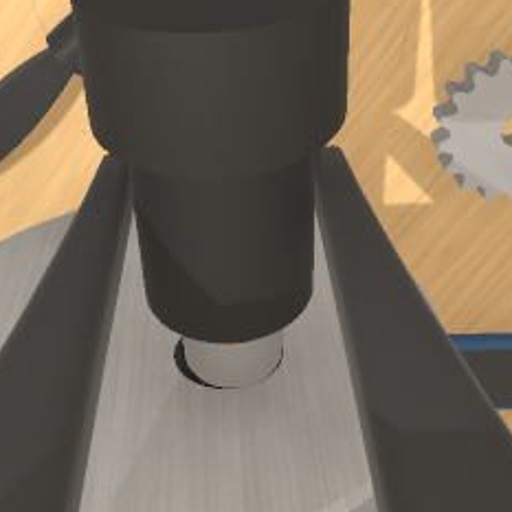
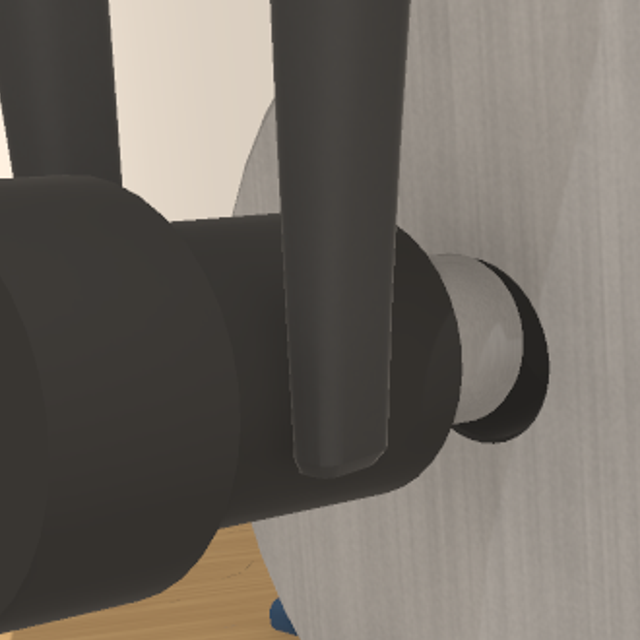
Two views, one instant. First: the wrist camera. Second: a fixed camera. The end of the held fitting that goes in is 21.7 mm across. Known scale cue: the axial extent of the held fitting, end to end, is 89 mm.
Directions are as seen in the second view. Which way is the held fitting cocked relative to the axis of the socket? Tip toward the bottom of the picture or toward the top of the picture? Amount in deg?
Down, 6.2°

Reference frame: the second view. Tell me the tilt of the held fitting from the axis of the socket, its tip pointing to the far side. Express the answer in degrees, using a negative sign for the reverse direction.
3.5

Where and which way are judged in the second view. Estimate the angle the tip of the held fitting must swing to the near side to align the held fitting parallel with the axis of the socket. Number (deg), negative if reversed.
3.5

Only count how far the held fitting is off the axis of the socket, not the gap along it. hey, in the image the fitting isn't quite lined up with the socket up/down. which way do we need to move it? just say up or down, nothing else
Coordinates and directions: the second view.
down

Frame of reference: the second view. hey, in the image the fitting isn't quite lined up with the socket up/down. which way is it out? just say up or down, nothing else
up
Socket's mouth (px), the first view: (228, 351)
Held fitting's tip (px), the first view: (233, 352)
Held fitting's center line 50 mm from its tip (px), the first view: (222, 165)
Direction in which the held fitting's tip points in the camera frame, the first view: [0.04, 0.85, 0.52]
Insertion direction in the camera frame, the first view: [0.03, 0.91, 0.41]
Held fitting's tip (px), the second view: (461, 337)
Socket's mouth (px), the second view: (476, 351)
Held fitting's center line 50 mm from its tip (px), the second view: (176, 379)
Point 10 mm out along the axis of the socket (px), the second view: (424, 368)
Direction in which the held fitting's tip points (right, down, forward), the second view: [0.63, -0.17, 0.76]
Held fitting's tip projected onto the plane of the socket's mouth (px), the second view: (468, 334)
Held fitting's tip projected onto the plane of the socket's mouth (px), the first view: (234, 357)
